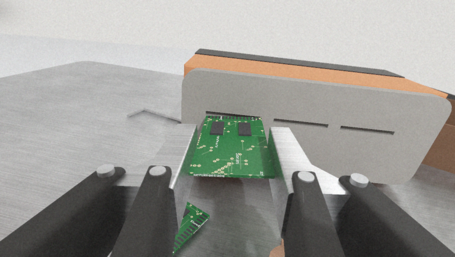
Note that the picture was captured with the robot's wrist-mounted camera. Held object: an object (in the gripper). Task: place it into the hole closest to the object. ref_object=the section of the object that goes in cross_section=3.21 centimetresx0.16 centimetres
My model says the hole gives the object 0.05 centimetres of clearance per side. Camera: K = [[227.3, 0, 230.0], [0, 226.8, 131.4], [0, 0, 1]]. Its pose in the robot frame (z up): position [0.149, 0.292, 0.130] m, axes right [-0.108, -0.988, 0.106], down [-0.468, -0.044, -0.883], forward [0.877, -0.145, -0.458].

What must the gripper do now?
Roll the object 5° clockwise, as seen from its tail end. Then slide it straight in.
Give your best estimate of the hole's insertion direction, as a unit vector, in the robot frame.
[0.99, -0.14, 0.00]
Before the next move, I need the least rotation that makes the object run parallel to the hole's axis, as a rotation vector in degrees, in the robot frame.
[0, 0, 0]
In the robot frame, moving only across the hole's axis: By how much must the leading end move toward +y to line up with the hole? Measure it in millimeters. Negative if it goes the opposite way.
0
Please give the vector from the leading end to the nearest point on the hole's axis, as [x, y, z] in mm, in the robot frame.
[0.0, 0.1, 0.0]
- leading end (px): [233, 117]
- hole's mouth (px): [233, 115]
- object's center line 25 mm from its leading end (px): [232, 138]
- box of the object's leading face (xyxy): [206, 115, 261, 119]
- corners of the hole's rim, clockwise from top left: [205, 110], [261, 117], [260, 120], [205, 114]
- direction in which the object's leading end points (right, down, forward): [0.03, -0.46, 0.89]
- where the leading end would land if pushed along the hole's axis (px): [233, 116]
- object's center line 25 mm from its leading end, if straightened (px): [232, 138]
